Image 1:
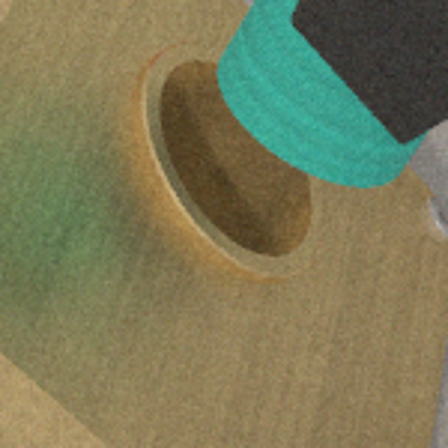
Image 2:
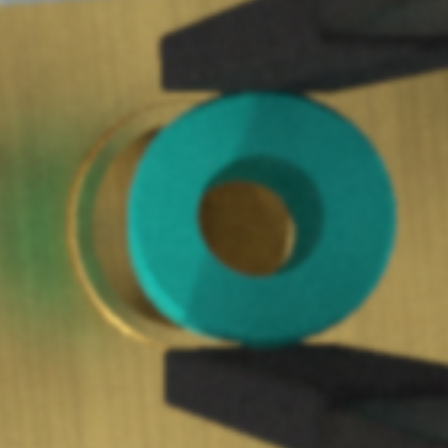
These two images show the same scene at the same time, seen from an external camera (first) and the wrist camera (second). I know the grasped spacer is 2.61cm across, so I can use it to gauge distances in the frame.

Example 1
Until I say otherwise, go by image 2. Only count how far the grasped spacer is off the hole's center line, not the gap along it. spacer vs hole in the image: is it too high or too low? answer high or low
low
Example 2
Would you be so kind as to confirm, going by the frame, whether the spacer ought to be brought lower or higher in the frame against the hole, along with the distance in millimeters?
Higher, 1 mm
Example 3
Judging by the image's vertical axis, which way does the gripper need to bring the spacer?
Up
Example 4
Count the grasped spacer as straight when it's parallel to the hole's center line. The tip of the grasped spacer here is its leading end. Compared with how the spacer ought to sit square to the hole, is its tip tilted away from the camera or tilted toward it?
Away from the camera
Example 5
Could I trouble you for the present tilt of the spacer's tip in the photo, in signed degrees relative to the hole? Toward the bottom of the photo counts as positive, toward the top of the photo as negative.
+5°
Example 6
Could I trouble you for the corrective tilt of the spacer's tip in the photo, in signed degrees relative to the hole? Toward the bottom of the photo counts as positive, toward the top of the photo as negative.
-5°
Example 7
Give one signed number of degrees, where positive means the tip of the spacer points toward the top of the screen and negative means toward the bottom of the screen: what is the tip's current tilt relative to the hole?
-5
